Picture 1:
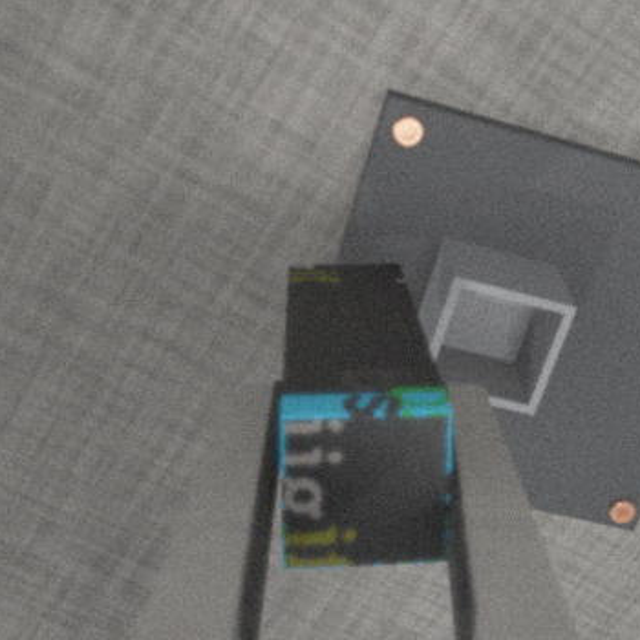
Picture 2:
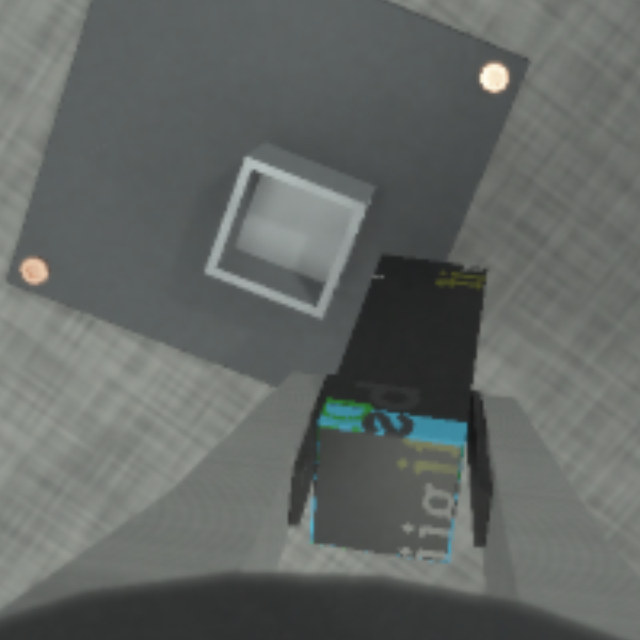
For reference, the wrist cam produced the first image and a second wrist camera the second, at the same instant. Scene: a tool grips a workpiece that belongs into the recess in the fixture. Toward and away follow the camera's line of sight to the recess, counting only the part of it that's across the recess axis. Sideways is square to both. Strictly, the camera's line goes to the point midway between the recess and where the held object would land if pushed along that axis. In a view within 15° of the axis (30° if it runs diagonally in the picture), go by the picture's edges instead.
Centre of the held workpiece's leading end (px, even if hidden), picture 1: [344, 316]
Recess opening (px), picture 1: [495, 348]
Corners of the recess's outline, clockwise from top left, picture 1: [461, 287], [564, 313], [528, 405], [427, 381]
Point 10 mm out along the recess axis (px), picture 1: [503, 375]
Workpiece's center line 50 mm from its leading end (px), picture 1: [360, 444]
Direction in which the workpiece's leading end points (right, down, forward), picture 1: [-0.10, -0.21, 0.97]
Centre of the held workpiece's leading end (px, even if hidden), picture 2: [429, 308]
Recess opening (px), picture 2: [284, 239]
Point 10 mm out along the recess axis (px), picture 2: [275, 251]
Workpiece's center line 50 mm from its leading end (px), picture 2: [395, 449]
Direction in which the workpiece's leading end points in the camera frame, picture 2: [0.10, -0.39, 0.91]
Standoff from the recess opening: 4.1 mm
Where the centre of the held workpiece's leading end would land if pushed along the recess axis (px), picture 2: [430, 302]
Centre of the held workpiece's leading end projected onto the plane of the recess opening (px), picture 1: [344, 306]

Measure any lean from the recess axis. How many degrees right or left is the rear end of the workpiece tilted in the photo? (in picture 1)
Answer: 4° right.

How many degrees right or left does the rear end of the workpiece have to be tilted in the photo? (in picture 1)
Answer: 4° left.

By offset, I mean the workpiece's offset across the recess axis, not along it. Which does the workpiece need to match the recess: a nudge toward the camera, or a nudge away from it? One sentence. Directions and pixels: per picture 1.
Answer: It needs a nudge away from the camera.

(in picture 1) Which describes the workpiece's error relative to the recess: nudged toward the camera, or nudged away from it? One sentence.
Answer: It's nudged toward the camera.

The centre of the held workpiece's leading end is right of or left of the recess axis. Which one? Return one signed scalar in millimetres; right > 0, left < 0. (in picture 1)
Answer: -26.6

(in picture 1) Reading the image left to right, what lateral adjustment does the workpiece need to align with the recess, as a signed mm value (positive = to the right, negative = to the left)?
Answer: +26.6 mm

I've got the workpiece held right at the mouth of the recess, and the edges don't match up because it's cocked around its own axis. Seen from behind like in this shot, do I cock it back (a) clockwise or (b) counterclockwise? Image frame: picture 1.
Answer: a

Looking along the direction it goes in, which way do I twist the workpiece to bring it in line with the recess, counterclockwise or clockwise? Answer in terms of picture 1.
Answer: Twist it 15° clockwise.

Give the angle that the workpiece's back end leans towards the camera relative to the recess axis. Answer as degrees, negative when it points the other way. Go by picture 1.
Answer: 8
